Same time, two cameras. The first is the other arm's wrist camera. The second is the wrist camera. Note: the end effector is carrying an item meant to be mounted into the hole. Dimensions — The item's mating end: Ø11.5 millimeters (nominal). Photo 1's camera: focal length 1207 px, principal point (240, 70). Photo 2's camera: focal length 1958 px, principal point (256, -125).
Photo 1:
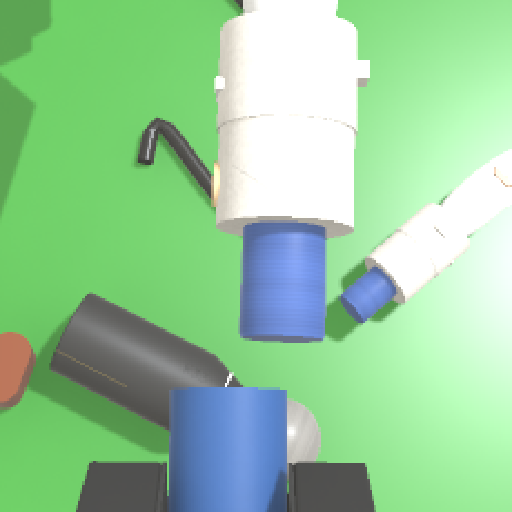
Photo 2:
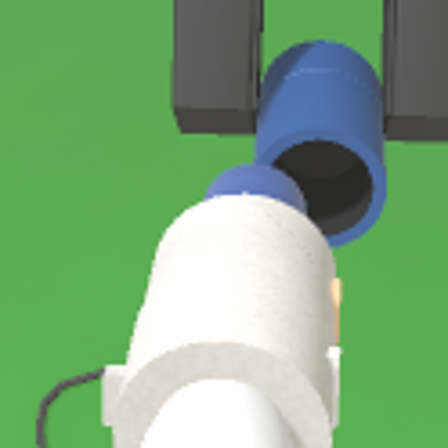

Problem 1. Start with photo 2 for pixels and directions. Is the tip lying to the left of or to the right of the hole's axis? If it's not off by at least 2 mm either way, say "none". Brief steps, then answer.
Tip at (254, 208), hole at (319, 188)
Gap along the axis ≈ 6.6 mm
Pushed straight in, it lands at (256, 181)
Its miss has a component of 62.6 px left
Scale that way ≈ 8.79 px/mm
Offset = 62.6 / 8.79 = 7.1 mm
Final answer: Left
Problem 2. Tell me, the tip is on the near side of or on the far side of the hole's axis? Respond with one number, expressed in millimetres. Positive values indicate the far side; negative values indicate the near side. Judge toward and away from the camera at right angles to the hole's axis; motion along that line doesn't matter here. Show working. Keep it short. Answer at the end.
Photo 2: tip at (254, 208), hole at (319, 188)
Photo 1: tip at (282, 339), hole at (228, 389)
Let g be the gap along the axis, d the offset away from photo 2's camera, and s the offset to the right in photo 2
s ≈ -7.1 mm
In photo 2 it looks 2.3 mm out along the axis: 0.46 g + 0.89 d + 0.03 s = 2.3
In photo 1 it looks 6.6 mm out along the axis: 1.0 g - 0.04 d = 6.6
Solving: g = 6.6 mm, d = -0.6 mm
Final answer: -0.6
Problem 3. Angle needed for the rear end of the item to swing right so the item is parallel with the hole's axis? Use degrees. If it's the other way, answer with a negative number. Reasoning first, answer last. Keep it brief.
Tip at (254, 208)
30 mm back along its center line: (233, 356)
If it were straight, that would be at (242, 357)
The difference has a component of 9.1 px left
At about 10.41 px/mm, that's 9.1 / 10.41 = 0.9 mm
Its rear end leans asin(0.9 / 30) = 2° that way, so its tip points right
Final answer: 2
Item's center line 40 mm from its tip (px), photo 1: (288, 54)
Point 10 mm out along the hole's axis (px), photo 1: (229, 313)
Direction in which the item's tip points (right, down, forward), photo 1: [-0.03, 0.96, -0.29]
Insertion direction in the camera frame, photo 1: [0.00, 0.96, -0.30]
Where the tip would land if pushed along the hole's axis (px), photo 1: (282, 389)
